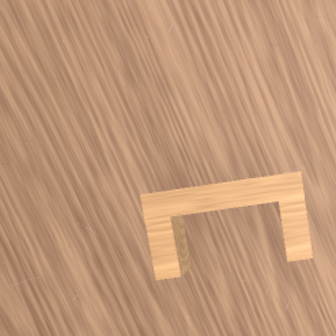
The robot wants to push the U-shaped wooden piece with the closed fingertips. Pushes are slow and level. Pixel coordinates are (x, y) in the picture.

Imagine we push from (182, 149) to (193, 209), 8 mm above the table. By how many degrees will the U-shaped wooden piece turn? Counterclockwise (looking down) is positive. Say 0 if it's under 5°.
16
